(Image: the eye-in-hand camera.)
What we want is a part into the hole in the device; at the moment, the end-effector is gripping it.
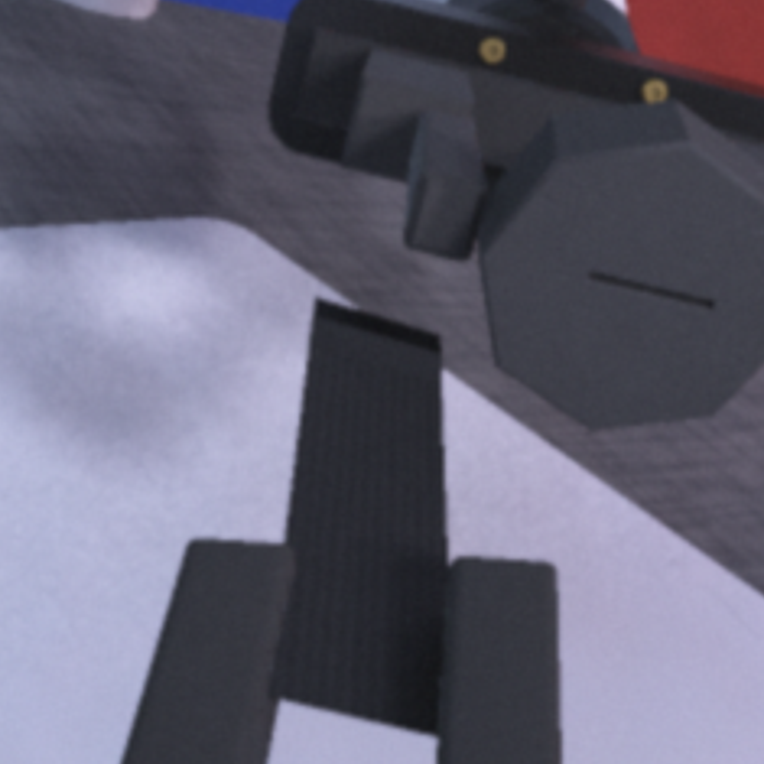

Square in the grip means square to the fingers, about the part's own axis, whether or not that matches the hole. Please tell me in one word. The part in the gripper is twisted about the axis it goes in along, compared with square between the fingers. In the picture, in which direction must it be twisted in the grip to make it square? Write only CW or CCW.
CCW
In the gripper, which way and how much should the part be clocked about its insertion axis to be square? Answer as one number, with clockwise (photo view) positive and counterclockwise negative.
-17.6°
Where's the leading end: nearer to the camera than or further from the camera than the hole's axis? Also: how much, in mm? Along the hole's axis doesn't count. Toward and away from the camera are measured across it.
3.3 mm nearer
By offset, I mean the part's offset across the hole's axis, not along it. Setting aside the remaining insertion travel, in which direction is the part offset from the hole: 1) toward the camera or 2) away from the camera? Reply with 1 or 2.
1
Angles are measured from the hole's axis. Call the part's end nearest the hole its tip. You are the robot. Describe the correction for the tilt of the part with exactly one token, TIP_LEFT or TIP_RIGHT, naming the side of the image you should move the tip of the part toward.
TIP_RIGHT
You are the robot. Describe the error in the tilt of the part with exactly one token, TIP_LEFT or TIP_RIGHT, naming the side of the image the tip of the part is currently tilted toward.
TIP_LEFT
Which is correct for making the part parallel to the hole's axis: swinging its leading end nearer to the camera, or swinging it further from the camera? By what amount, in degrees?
4.3° further
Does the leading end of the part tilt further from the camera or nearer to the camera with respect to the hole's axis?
nearer
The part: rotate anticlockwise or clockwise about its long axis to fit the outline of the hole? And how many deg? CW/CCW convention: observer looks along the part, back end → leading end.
6.8° anticlockwise
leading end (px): [377, 317]
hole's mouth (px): [651, 291]
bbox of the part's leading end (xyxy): [315, 296, 439, 337]
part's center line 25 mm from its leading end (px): [372, 453]
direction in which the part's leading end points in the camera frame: [-0.05, -0.44, 0.89]
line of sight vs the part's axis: 31.5°
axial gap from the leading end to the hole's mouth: 11.4 mm
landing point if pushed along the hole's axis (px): [385, 273]
